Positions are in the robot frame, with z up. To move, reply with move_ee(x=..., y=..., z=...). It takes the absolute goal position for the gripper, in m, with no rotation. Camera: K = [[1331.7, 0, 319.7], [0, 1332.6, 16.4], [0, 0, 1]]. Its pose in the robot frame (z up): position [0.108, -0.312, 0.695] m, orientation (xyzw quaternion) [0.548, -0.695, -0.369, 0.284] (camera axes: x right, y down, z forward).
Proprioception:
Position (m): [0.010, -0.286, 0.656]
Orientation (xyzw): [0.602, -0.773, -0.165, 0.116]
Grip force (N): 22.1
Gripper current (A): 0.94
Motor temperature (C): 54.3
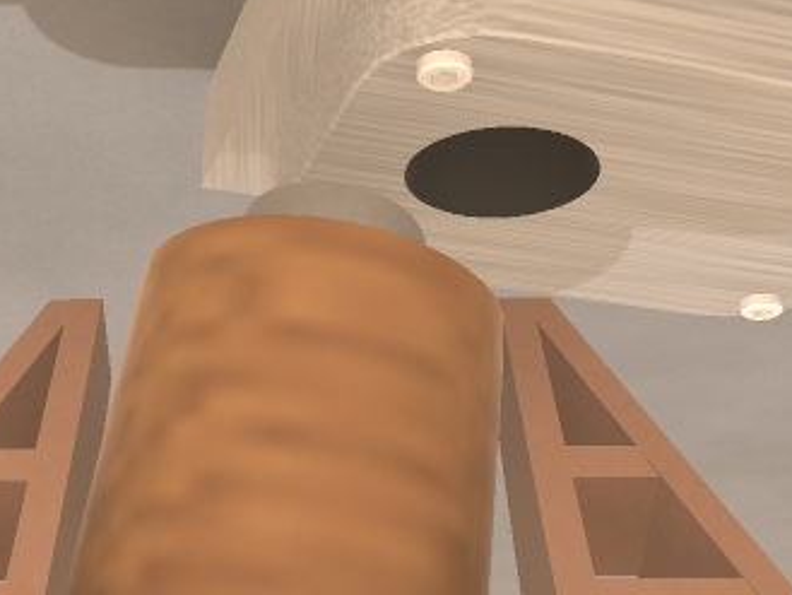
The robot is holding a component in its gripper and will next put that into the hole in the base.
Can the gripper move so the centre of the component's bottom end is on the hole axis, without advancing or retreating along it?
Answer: move_ee(x=0.004, y=-0.299, z=0.656)

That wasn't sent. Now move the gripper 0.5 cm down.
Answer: move_ee(x=0.010, y=-0.286, z=0.651)
